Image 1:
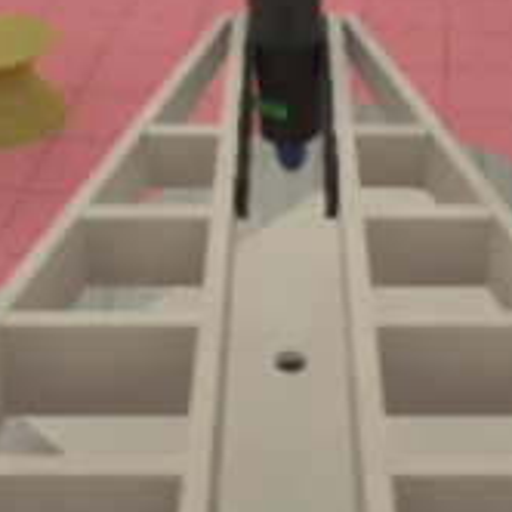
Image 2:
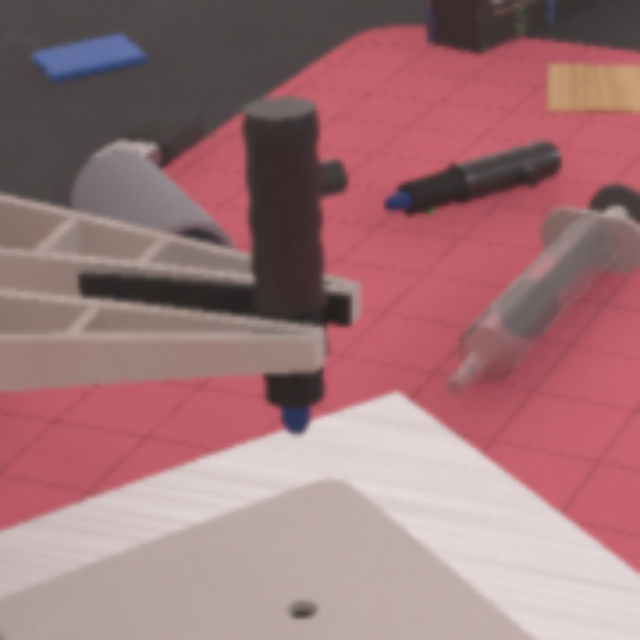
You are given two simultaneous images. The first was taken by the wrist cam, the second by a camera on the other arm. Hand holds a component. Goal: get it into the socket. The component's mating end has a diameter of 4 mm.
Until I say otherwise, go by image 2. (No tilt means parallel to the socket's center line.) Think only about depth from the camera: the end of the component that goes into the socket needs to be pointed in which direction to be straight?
Away from the camera

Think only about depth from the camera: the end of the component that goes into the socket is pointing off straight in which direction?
Toward the camera

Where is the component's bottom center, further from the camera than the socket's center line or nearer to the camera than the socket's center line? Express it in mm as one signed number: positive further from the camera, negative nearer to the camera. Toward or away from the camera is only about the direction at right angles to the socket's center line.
-0.8

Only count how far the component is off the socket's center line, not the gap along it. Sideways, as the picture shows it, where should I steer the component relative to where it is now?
Further left

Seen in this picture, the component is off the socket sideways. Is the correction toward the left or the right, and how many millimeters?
Toward the left, 1.3 mm

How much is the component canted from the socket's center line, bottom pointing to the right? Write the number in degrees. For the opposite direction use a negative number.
-1
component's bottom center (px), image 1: (292, 166)
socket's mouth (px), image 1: (290, 361)
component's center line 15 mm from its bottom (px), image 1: (287, 58)
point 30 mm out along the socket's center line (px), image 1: (290, 166)
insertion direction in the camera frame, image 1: [0.00, 0.93, 0.38]
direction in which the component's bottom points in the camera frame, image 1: [0.04, 0.93, 0.37]
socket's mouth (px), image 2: (302, 609)
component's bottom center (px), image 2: (297, 431)
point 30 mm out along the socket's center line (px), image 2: (286, 422)
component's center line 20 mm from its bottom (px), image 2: (289, 291)
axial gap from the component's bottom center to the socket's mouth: 29.0 mm
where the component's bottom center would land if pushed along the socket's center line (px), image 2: (312, 611)
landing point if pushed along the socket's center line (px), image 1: (291, 353)
